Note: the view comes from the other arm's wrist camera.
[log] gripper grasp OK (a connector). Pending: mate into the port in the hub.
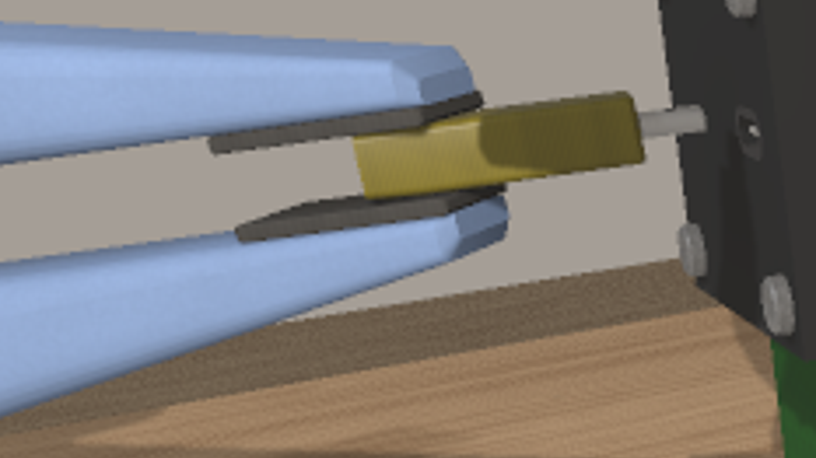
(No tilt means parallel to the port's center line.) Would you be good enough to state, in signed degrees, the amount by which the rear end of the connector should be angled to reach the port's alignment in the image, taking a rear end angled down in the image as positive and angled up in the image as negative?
-2.8°
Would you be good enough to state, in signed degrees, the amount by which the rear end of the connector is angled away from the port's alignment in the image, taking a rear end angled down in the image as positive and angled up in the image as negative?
+2.8°
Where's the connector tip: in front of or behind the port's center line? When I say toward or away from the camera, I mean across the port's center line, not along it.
Behind
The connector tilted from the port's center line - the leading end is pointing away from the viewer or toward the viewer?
Toward
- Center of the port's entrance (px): [749, 132]
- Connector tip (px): [703, 117]
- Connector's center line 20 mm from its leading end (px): [513, 142]
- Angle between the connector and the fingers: 25.0°
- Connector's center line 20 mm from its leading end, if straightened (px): [513, 133]
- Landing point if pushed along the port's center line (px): [733, 114]
